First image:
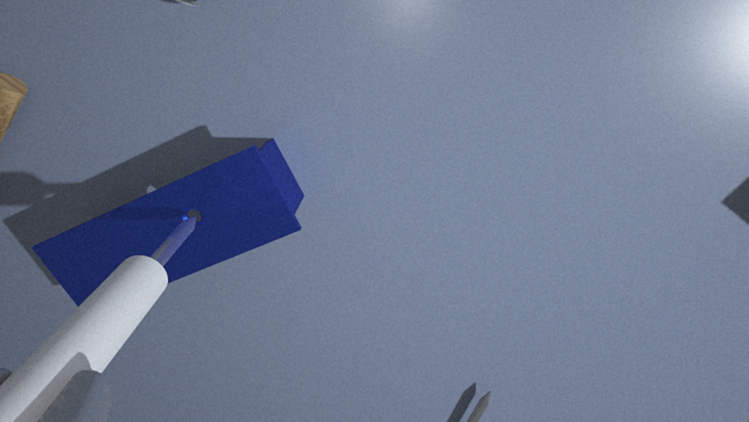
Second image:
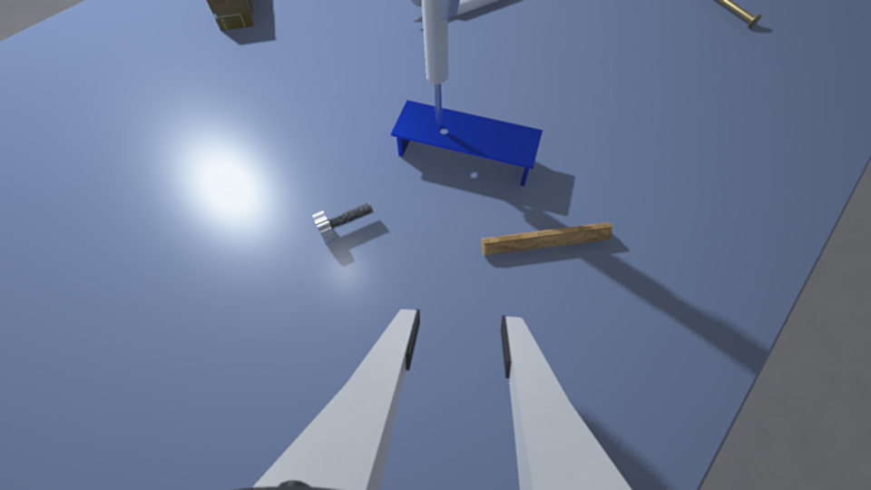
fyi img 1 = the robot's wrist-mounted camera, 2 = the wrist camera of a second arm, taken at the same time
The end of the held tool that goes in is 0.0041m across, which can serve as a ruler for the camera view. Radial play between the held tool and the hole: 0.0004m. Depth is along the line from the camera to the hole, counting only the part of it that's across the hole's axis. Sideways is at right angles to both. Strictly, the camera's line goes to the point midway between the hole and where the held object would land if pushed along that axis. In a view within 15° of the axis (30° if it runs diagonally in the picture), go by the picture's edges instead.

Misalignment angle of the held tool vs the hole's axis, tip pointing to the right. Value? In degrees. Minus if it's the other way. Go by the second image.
+2
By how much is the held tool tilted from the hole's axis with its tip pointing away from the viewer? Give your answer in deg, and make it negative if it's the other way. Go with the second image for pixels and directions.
-1
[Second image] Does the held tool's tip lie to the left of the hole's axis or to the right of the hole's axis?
left
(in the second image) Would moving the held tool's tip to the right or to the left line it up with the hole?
right
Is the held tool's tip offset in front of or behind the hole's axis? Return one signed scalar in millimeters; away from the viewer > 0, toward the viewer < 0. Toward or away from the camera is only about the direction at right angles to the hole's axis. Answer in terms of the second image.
0
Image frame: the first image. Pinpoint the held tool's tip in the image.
[195, 216]
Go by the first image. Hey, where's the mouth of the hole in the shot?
[192, 217]
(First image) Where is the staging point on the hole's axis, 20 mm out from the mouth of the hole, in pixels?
[165, 245]
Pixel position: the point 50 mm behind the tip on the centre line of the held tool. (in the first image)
[118, 305]
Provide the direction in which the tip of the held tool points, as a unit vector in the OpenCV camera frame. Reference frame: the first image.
[0.02, -0.40, 0.92]
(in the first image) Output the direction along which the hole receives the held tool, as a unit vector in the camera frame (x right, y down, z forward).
[0.06, -0.40, 0.92]
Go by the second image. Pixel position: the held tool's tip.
[439, 125]
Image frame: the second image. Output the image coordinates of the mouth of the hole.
[444, 129]
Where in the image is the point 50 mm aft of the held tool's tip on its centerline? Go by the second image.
[436, 55]
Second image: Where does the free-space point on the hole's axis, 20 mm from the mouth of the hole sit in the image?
[444, 105]
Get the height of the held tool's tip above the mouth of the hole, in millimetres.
3 mm
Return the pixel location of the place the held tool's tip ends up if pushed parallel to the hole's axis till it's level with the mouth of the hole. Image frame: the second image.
[439, 129]
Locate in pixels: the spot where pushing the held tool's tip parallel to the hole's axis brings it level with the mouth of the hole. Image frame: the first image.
[199, 212]
